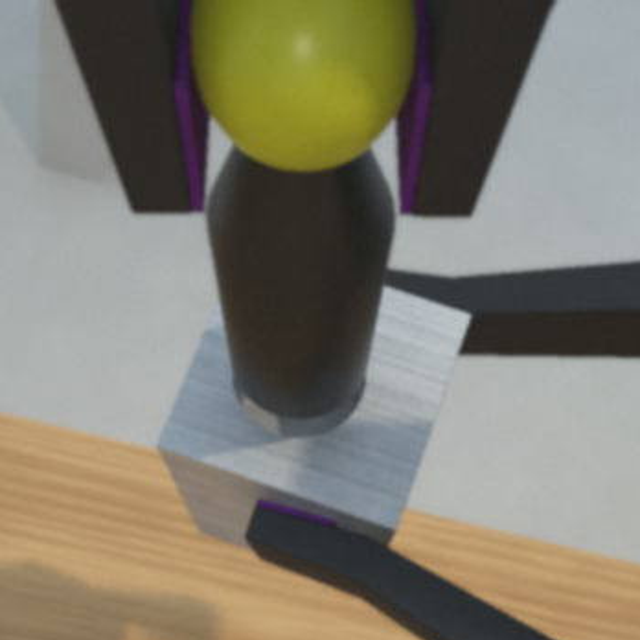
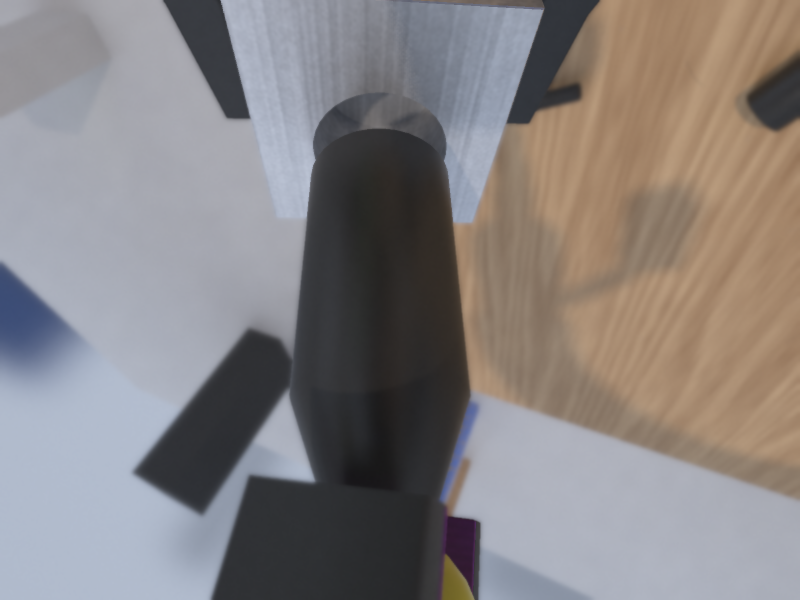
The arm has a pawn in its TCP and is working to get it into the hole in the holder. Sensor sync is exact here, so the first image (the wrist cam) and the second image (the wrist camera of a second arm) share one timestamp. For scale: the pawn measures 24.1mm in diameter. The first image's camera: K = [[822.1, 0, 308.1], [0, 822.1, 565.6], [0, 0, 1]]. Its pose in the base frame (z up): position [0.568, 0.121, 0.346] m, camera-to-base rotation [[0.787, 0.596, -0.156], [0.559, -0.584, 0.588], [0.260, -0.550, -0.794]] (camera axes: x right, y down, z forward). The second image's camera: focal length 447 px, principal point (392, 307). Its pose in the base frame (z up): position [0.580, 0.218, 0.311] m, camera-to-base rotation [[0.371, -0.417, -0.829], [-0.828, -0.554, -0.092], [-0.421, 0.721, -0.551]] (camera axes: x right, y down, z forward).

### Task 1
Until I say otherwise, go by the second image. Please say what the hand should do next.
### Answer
It's lined up and straight, so push it straight in.
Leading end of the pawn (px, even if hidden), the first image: (299, 355)
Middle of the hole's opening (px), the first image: (299, 374)
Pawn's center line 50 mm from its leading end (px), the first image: (302, 157)
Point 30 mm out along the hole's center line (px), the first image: (299, 287)
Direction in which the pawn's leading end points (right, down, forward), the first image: [-0.02, 0.20, 0.98]
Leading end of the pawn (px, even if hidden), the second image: (380, 183)
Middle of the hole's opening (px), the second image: (380, 152)
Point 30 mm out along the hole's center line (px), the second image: (380, 290)
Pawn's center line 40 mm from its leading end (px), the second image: (380, 404)
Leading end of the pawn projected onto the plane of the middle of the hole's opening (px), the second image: (380, 152)
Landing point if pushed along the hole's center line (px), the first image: (299, 374)

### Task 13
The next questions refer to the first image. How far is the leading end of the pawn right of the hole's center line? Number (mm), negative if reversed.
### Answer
0.0
